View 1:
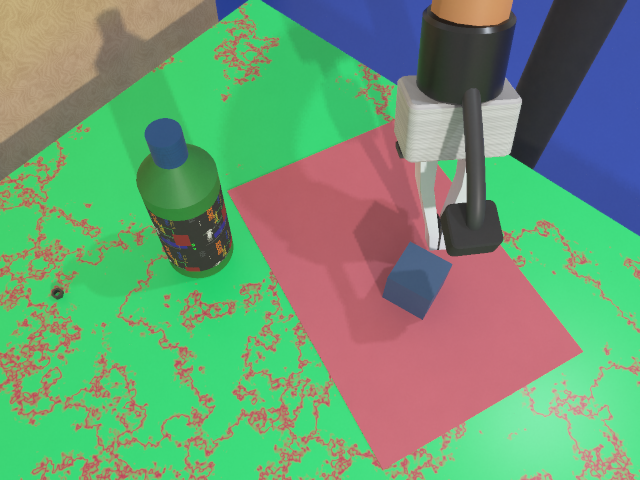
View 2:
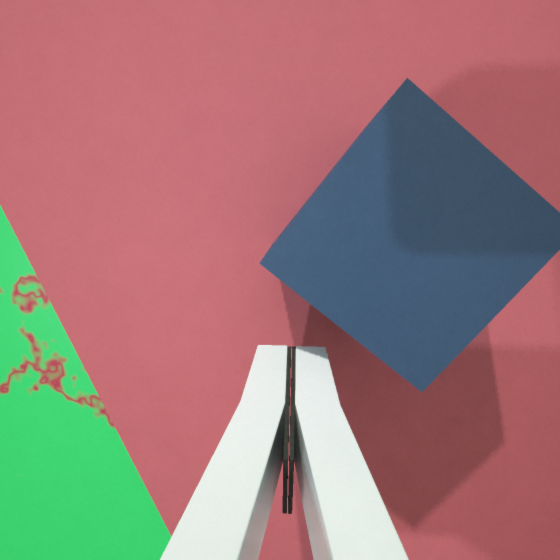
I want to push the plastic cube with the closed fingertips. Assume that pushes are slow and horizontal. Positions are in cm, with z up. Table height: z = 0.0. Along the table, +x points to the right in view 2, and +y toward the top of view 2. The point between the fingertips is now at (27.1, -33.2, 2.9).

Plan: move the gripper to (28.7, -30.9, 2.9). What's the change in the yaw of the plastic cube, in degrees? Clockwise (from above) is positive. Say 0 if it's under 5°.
0
